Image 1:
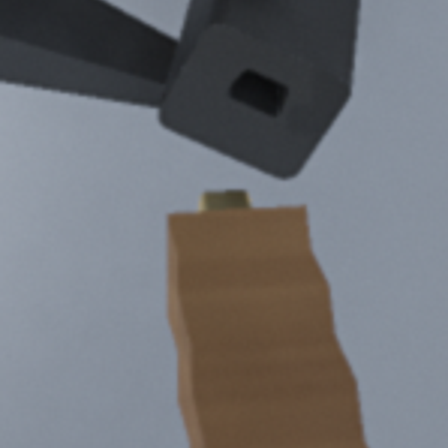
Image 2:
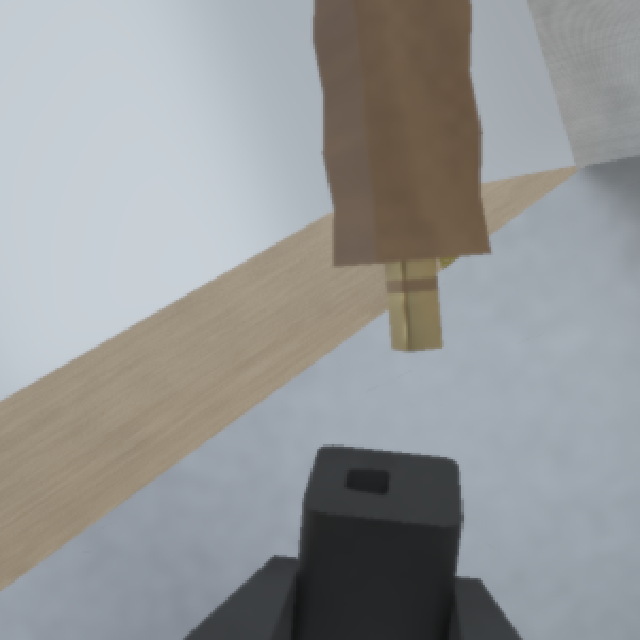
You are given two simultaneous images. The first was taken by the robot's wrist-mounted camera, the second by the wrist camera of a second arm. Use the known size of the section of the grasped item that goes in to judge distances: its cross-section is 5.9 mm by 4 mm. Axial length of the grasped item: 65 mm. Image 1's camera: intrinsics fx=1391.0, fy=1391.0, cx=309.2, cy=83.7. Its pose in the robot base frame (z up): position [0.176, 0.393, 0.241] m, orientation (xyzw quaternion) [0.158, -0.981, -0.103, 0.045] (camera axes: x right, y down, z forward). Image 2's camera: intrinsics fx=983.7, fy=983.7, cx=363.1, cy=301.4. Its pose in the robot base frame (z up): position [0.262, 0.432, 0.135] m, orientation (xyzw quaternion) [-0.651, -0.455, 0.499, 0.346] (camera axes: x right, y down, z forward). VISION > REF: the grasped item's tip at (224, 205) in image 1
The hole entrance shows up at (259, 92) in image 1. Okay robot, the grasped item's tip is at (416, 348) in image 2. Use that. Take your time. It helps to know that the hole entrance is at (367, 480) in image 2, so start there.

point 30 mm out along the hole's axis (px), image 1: (223, 279)
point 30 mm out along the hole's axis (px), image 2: (394, 211)
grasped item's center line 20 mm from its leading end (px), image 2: (400, 159)
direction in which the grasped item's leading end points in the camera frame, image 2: [0.09, 1.00, 0.04]
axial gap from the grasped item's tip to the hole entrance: 16 mm
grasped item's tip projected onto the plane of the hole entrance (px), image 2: (401, 485)
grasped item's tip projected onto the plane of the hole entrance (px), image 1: (242, 114)
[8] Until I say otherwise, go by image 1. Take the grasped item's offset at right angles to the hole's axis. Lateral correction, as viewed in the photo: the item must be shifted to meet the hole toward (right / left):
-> Right
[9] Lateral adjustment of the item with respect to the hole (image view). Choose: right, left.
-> Right
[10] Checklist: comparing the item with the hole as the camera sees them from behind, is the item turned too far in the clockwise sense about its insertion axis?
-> No
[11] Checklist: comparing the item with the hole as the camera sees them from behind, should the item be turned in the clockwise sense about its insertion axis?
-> Yes
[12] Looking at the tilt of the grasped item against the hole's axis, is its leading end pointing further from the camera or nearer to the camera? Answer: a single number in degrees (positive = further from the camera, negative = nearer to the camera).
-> 7.4
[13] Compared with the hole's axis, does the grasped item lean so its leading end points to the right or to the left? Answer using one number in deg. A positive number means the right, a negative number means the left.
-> -13.5
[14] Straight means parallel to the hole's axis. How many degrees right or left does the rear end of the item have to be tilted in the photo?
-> 13.5° left.
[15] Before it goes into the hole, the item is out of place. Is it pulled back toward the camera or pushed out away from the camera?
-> Pushed out
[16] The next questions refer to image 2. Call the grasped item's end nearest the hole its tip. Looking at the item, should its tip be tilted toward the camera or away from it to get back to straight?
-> away
